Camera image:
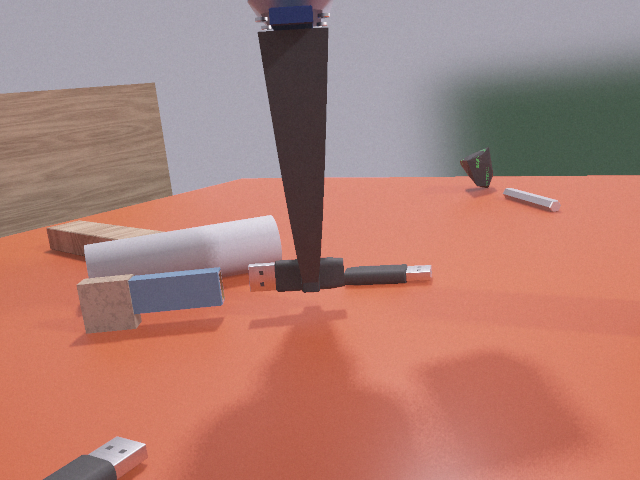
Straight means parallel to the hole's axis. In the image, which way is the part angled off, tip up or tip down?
Tip up

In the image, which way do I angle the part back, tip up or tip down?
Tip down

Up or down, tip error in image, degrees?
Up 2.1°

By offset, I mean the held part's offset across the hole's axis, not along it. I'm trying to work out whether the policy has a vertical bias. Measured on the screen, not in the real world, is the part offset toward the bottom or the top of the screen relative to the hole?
Top

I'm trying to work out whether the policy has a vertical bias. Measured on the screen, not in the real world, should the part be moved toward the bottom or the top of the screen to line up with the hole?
Bottom

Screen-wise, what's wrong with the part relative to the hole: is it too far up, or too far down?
It's too far up on the screen.
